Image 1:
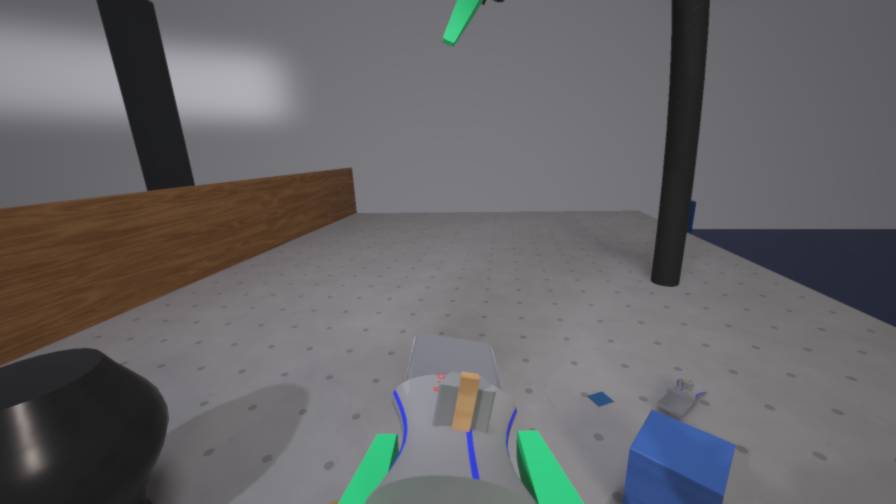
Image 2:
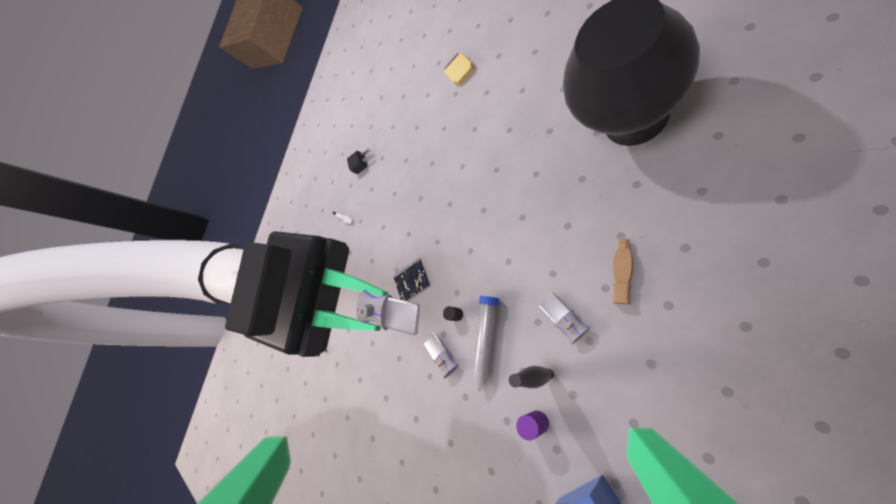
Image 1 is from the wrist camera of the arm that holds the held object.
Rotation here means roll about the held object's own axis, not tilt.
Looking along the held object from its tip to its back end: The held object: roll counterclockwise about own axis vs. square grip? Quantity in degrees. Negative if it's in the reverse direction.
+11
